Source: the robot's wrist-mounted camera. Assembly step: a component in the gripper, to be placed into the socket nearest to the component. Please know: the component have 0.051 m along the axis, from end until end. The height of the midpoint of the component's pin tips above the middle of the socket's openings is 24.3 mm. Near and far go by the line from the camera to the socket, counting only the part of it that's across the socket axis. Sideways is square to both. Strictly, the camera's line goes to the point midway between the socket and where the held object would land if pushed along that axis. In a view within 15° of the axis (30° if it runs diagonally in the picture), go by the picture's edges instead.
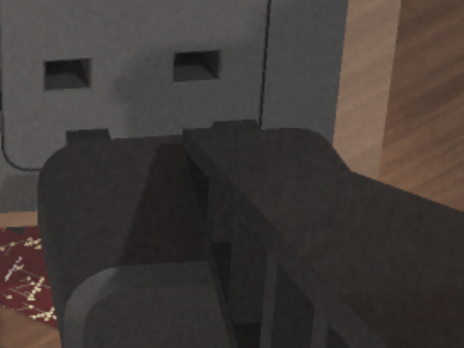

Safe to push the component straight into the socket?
Yes. It's lined up and straight, so slide it straight in.
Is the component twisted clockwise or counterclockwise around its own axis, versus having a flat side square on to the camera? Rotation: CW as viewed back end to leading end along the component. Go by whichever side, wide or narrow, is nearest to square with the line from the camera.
Clockwise
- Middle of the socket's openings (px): [132, 71]
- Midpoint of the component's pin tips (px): [158, 135]
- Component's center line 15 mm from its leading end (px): [180, 183]
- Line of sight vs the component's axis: 29 degrees
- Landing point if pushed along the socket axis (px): [130, 71]
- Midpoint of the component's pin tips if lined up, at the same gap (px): [160, 135]
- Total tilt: 0 degrees
